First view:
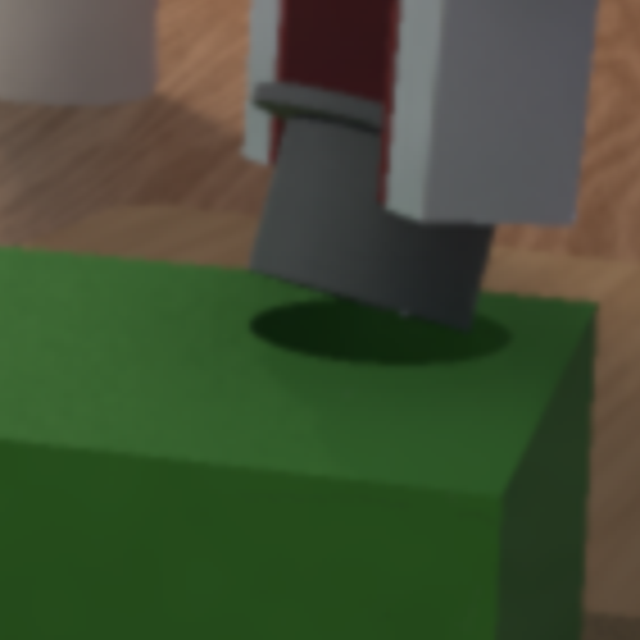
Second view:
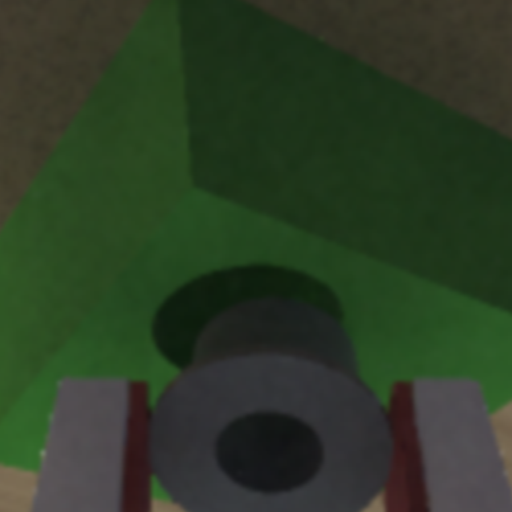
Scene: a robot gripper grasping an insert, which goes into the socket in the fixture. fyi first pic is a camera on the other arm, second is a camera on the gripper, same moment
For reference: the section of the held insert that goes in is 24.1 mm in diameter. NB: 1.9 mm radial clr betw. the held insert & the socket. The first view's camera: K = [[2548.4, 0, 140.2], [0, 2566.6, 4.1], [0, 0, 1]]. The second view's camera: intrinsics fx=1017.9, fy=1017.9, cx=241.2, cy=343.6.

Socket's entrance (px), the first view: (379,329)
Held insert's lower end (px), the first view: (357,301)
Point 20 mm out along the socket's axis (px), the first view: (386,144)
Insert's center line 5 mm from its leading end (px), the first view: (369,254)
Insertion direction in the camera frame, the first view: [-0.03, 0.99, 0.13]
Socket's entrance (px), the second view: (247,327)
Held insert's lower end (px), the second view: (275,366)
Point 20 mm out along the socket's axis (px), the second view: (261,446)
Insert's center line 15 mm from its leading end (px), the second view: (270,433)
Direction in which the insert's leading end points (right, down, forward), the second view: [0.07, -0.59, 0.81]
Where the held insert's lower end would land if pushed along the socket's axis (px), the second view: (272,343)
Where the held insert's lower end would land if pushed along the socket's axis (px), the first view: (355,340)
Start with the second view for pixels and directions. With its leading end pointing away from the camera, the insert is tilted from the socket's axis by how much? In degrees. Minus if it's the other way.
18
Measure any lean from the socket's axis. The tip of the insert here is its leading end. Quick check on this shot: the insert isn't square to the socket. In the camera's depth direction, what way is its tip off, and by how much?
Away from the camera, 18°
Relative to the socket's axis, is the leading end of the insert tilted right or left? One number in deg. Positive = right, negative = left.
7
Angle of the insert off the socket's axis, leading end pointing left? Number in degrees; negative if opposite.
-7
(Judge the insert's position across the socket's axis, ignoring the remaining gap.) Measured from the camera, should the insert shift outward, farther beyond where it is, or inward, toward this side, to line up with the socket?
Inward
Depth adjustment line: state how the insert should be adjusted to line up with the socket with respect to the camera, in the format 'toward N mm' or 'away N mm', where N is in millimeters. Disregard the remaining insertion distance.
toward 4.5 mm
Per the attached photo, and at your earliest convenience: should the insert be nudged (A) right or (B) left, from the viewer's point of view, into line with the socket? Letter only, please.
B
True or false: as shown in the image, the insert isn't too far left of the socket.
True
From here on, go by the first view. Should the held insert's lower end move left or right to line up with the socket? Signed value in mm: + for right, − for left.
2.5
